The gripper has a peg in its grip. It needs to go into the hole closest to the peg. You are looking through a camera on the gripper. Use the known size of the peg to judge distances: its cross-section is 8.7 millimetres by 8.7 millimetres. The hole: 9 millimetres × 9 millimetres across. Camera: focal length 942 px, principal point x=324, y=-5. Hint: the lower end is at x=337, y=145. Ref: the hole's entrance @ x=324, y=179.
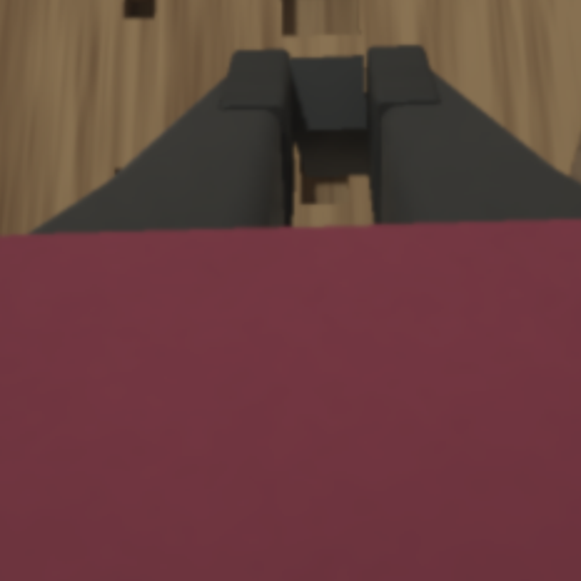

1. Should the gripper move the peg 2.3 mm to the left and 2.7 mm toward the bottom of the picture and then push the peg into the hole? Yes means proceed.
No. That move goes the wrong way. Swing the peg's tail end 2° to the right, pivoting on its lower end. Move the peg 2.3 mm to the left and 2.7 mm toward the top of the picture. Then guide it straight in.
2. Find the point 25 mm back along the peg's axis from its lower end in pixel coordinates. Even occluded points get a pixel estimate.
x=328, y=94
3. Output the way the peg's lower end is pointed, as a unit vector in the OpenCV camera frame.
[0.06, 0.38, 0.92]
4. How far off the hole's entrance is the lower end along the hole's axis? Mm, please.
Unclear when looking along the axis: about 37 to 56 mm. A look from the side would settle it.
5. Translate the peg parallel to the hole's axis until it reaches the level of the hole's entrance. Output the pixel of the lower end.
x=337, y=194
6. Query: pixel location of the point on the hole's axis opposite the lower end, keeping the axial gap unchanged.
x=320, y=126
